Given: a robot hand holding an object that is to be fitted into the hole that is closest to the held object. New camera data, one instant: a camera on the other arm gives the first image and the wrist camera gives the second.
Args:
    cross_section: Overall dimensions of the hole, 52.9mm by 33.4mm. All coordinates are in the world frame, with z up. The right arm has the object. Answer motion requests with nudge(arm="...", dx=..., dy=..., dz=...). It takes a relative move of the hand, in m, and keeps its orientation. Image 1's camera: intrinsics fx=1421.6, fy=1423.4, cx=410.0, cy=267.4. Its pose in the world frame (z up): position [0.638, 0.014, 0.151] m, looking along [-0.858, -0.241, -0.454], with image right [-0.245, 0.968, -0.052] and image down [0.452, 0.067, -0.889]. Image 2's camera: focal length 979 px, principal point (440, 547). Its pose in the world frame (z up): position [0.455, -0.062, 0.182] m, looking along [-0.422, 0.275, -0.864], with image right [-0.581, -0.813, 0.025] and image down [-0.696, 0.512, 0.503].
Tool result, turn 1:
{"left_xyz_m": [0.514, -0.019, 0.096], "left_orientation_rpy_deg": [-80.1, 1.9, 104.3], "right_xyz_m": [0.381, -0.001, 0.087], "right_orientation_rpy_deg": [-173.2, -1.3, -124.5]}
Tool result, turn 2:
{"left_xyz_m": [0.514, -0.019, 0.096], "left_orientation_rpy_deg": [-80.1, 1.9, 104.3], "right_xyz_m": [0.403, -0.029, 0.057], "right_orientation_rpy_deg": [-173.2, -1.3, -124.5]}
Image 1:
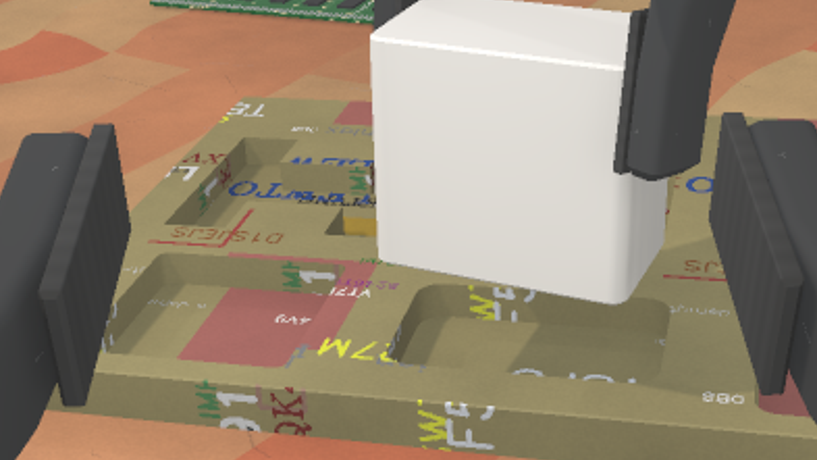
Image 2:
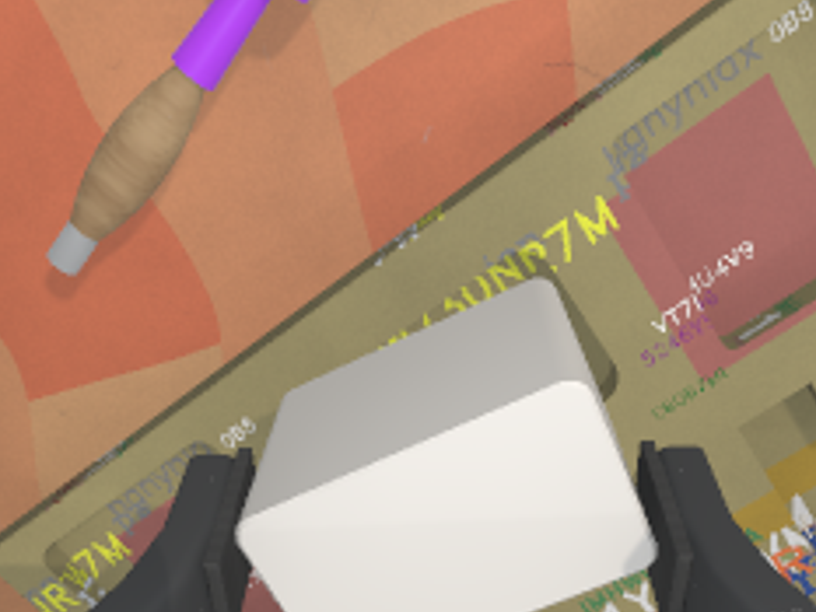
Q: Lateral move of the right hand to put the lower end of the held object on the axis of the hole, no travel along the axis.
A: nudge(arm="right", dx=-0.007, dy=0.000, dz=0.000)
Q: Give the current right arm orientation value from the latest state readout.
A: [-173.2, -1.3, -124.5]
